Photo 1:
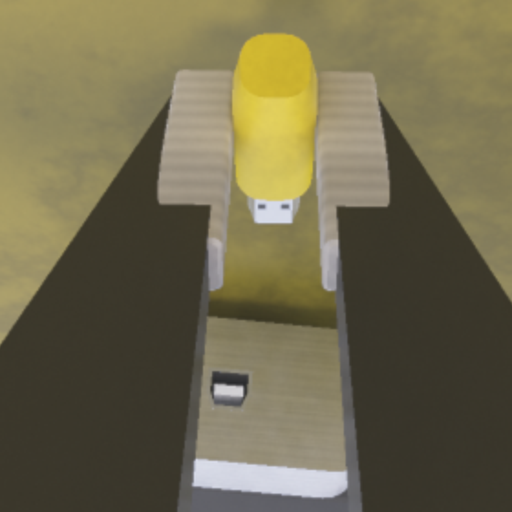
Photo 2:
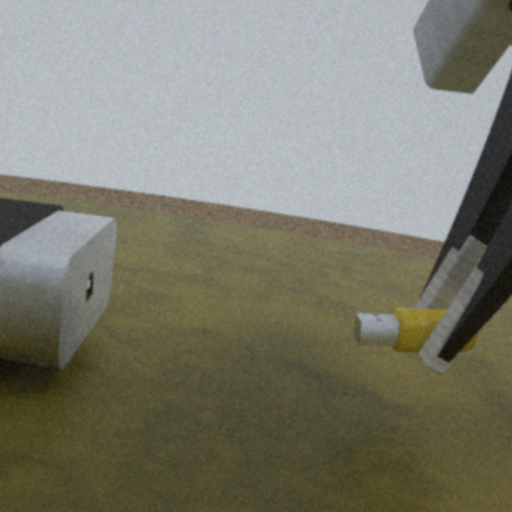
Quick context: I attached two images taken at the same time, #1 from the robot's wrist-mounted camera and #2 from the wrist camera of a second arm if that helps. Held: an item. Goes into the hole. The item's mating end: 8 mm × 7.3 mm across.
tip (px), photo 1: (273, 202)
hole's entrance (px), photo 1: (229, 389)
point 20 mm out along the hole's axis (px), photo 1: (234, 353)
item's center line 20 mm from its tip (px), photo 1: (274, 136)
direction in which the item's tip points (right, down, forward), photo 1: [-0.01, 0.55, 0.83]
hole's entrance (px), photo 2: (89, 286)
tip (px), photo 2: (357, 328)
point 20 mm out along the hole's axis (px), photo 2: (154, 296)
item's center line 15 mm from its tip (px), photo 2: (404, 330)
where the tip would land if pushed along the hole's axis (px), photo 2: (88, 287)
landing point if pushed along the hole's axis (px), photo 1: (240, 392)

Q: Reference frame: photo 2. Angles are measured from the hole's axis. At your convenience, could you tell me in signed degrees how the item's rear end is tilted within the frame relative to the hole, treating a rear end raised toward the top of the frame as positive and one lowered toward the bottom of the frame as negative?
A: +6°

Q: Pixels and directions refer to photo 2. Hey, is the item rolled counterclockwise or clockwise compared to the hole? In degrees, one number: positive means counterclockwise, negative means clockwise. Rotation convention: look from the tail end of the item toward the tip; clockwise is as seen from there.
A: 3

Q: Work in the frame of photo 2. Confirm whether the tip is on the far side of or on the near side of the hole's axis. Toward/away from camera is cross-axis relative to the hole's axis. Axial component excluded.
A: near side

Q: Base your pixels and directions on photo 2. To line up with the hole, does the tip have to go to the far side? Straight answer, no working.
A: yes

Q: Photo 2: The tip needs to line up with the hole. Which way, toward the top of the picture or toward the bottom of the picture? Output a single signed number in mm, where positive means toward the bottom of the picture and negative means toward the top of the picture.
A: 0

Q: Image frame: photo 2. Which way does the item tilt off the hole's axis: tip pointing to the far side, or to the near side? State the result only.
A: near side

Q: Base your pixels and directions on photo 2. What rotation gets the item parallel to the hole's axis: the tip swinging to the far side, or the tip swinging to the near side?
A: far side
